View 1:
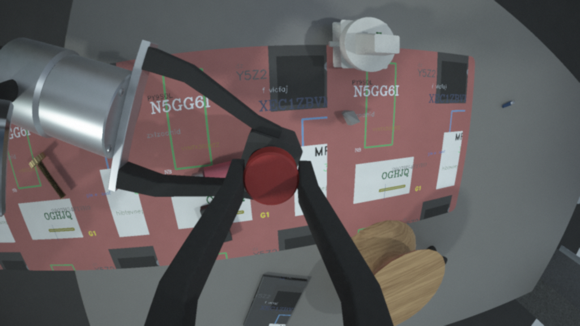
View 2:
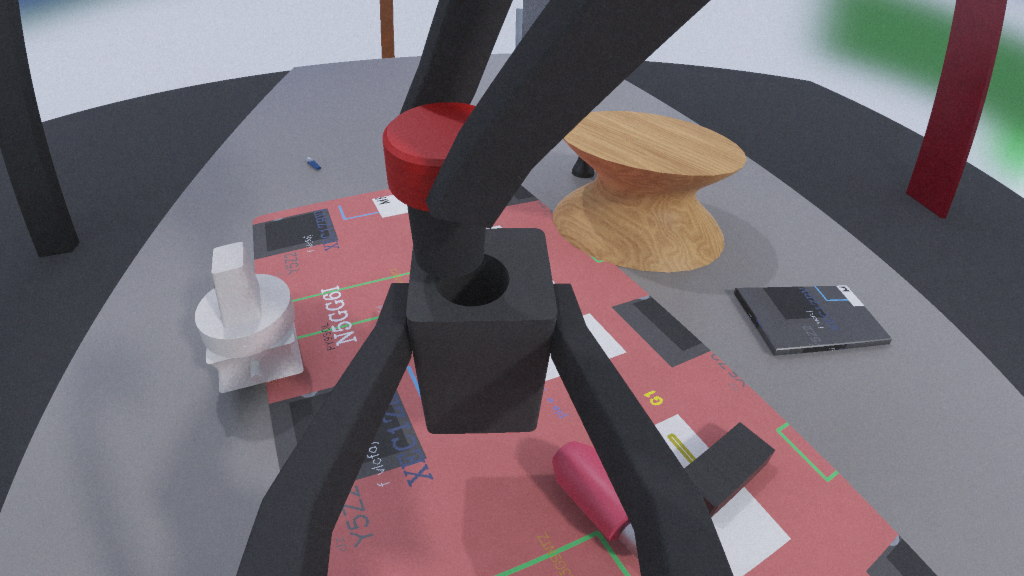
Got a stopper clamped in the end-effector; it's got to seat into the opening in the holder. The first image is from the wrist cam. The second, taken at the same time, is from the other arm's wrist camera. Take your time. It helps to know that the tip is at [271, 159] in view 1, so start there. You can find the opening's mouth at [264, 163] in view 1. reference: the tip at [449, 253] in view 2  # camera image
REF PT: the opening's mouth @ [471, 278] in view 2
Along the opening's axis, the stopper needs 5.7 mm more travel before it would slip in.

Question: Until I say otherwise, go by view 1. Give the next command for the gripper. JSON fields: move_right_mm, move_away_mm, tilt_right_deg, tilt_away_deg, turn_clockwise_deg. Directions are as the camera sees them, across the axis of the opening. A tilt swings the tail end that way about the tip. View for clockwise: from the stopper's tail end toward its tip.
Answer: {"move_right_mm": -4.2, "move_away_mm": 4.4, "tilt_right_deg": 0, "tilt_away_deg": 0, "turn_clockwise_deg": 0}
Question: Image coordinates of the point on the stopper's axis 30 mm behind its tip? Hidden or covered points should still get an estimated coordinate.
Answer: [271, 176]
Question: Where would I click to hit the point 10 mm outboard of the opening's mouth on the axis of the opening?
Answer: [263, 168]
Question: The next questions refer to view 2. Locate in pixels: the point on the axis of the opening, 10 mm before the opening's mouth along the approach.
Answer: [471, 248]
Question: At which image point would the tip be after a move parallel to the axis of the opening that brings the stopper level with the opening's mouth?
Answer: [450, 269]
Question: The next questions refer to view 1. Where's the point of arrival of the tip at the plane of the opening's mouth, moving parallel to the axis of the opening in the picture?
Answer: [271, 156]
